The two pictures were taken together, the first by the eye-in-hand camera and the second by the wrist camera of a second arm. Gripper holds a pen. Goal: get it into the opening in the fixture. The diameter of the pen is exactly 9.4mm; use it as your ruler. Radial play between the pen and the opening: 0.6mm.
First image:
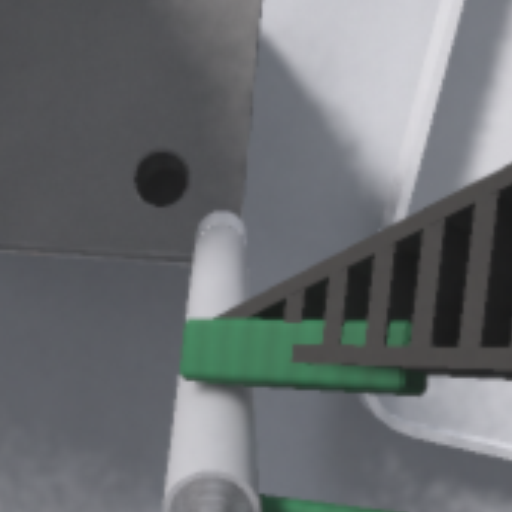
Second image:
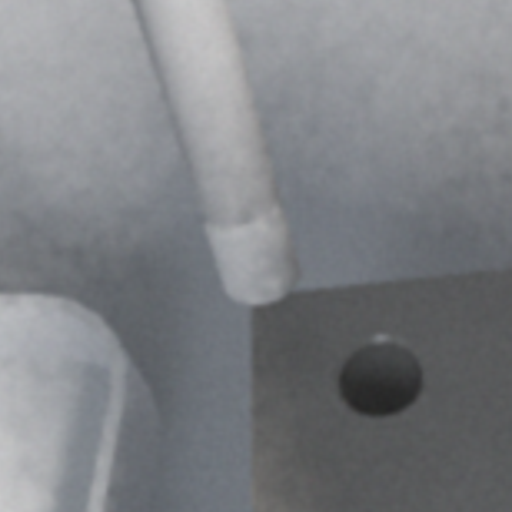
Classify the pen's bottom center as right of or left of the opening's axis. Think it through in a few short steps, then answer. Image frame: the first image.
Bottom at [221, 234], opening at [161, 179]
Gap along the axis ≈ 7.3 mm
Pushed straight in, it lands at [220, 236]
Its miss has a component of 60.6 px right
Scale that way ≈ 5.06 px/mm
Offset = 60.6 / 5.06 = 12.0 mm
=> right

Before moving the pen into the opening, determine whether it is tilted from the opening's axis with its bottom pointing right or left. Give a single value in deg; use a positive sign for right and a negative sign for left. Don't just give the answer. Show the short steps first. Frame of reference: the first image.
Bottom at [221, 234]
50 mm back along its center line: [218, 314]
If it were straight, that would be at [223, 216]
The difference has a component of 3.4 px left
At about 6.83 px/mm, that's 3.4 / 6.83 = 0.5 mm
Its upper end leans asin(0.5 / 50) = 1° that way, so its bottom points right
=> 1

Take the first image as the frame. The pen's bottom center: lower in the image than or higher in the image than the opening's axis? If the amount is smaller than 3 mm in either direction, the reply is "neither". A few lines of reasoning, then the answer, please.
Bottom at [221, 234], opening at [161, 179]
Gap along the axis ≈ 7.3 mm
Pushed straight in, it lands at [220, 236]
Its miss has a component of 58.0 px down in the image
Scale that way ≈ 5.22 px/mm
Offset = 58.0 / 5.22 = 11.1 mm
=> lower

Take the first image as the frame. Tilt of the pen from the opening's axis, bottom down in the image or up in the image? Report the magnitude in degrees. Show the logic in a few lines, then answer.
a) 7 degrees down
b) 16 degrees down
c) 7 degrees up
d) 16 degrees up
Bottom at [221, 234]
50 mm back along its center line: [218, 314]
If it were straight, that would be at [223, 216]
The difference has a component of 98.1 px down in the image
At about 6.96 px/mm, that's 98.1 / 6.96 = 14.1 mm
Its upper end leans asin(14.1 / 50) = 16° that way, so its bottom points up in the image
=> d
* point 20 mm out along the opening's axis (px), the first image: [155, 167]
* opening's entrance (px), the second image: [380, 376]
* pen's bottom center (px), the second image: [264, 284]
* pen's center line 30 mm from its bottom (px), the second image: [199, 65]
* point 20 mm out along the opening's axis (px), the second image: [352, 286]
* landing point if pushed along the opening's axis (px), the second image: [277, 316]
